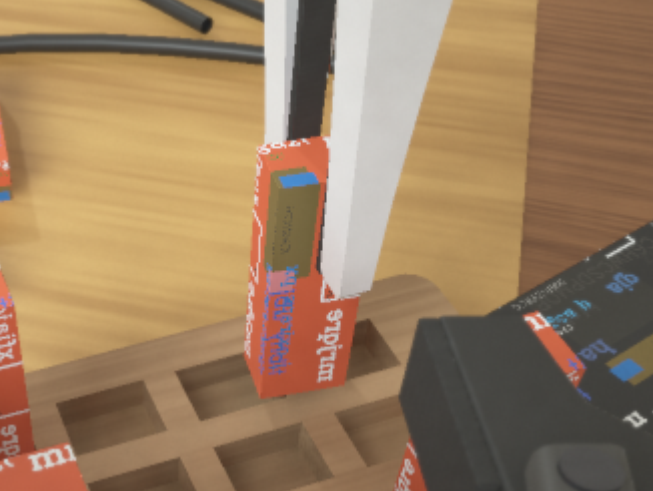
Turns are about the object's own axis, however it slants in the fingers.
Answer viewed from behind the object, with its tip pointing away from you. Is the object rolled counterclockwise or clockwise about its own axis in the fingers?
clockwise
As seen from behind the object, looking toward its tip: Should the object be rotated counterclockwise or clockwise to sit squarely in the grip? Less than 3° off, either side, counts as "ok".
counterclockwise
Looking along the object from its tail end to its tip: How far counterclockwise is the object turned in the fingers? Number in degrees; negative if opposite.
-6
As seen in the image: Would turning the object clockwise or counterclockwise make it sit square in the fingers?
counterclockwise
